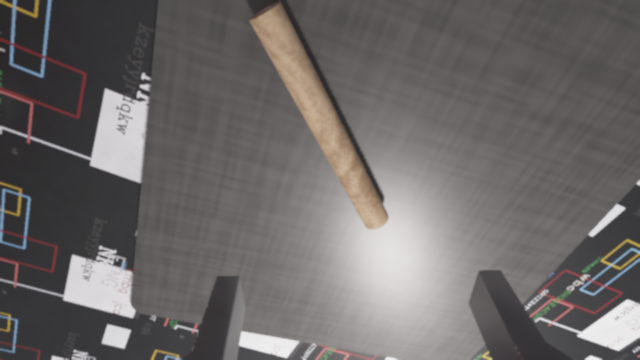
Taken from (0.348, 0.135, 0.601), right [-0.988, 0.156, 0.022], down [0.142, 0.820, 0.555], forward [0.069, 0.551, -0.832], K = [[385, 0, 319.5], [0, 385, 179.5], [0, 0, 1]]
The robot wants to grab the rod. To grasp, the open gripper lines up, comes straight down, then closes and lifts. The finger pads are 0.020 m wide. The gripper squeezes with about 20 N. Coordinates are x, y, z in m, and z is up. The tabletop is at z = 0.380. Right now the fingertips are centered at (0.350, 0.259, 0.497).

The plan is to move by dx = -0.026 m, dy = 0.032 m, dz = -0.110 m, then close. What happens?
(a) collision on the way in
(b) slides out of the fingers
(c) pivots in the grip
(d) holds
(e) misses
d

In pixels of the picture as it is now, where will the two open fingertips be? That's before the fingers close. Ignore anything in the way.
(315, 190) and (451, 187)

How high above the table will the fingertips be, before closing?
0.007 m

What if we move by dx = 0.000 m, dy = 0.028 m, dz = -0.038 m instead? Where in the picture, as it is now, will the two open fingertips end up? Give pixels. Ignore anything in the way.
(267, 271) and (444, 267)

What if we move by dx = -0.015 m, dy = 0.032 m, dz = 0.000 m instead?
(295, 336) and (503, 331)

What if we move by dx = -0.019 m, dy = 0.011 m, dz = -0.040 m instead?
(296, 239) and (481, 235)
